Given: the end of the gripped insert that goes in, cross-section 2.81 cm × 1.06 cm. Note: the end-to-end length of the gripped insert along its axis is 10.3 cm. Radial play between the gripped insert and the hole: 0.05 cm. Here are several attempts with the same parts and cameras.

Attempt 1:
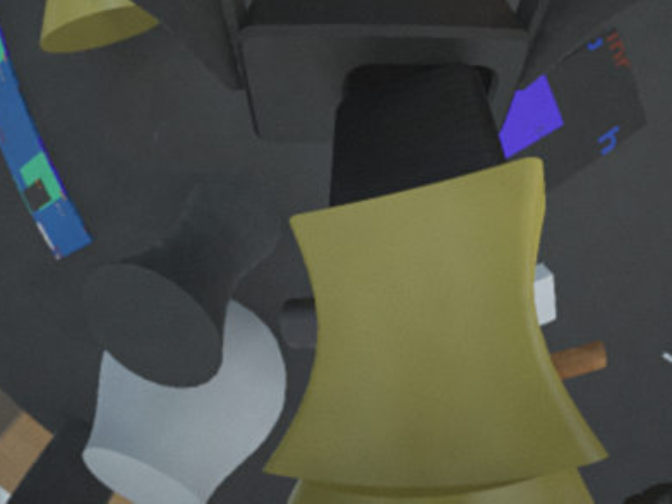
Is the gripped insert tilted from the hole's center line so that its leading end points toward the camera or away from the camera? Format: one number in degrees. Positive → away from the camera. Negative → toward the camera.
-1
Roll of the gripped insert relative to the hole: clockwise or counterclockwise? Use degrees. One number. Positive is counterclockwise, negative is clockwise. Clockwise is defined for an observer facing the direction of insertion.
25
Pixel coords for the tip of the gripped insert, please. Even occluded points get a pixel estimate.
[408, 98]
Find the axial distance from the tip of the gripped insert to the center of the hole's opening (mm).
2.8 mm

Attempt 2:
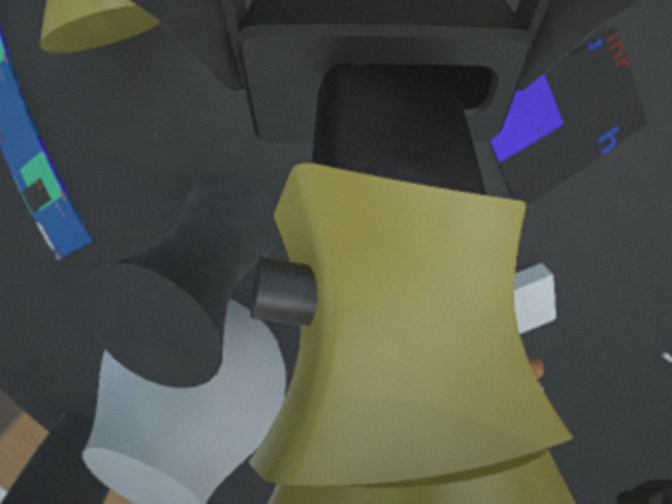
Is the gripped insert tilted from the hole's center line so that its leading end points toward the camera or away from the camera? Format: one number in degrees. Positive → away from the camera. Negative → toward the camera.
-2
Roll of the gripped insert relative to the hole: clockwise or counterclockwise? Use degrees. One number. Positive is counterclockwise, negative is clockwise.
-18
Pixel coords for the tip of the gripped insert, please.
[392, 97]
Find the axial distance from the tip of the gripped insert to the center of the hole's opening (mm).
1.6 mm

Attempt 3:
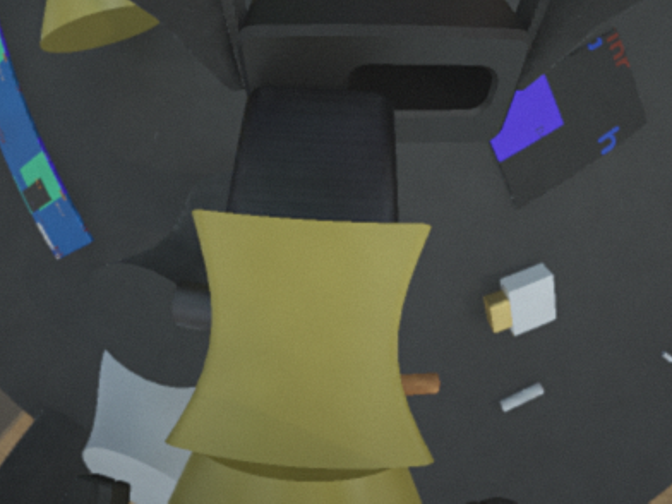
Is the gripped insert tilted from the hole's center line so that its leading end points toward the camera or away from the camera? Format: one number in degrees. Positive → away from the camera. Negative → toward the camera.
-13
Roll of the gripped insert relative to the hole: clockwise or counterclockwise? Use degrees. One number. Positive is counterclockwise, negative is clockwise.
-3
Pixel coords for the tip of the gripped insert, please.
[320, 104]
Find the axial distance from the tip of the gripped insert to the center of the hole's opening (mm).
1.5 mm

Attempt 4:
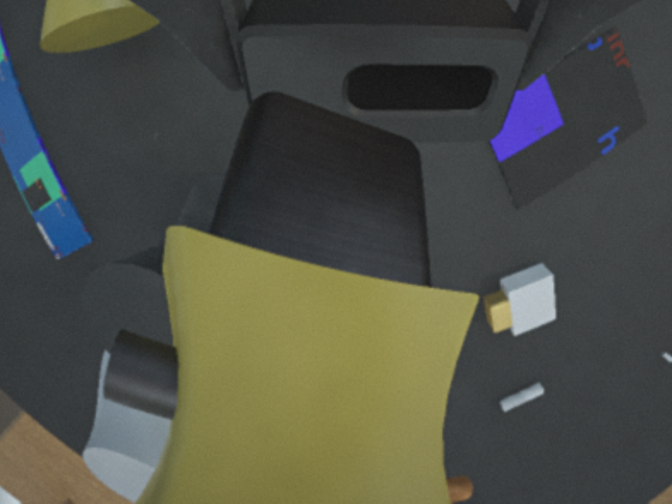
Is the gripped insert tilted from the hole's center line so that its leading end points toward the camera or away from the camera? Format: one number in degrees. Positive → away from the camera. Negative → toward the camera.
1
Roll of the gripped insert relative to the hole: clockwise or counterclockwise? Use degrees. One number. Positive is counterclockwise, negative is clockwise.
-24
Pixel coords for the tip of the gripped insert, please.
[333, 137]
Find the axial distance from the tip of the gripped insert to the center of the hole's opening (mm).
15.8 mm

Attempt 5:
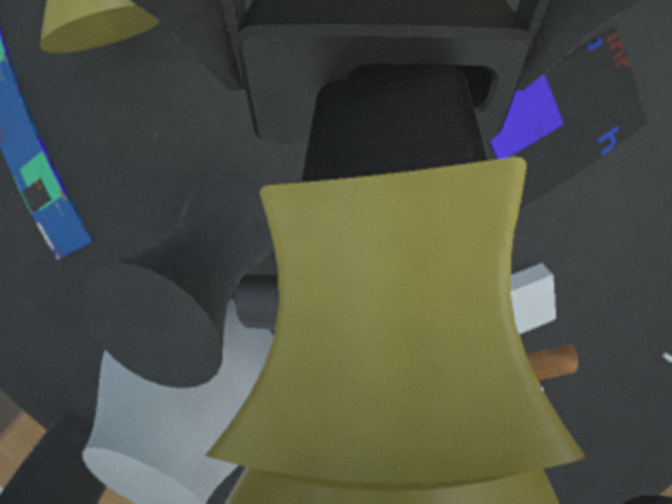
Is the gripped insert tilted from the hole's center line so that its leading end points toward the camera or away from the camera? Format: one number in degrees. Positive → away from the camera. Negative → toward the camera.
2
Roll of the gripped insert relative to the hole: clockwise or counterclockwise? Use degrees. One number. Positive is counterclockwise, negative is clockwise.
14
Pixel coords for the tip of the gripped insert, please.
[391, 93]
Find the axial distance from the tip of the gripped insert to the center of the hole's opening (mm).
2.0 mm

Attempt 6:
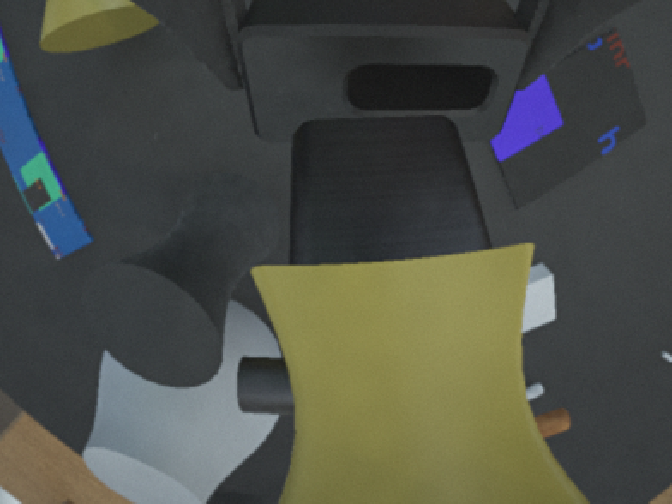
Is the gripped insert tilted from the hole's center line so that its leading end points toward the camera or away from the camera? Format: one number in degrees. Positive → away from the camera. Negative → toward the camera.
-4
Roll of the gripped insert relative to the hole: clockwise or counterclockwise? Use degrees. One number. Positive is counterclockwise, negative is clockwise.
0
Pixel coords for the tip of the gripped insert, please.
[375, 136]
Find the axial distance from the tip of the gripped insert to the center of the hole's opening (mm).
11.7 mm
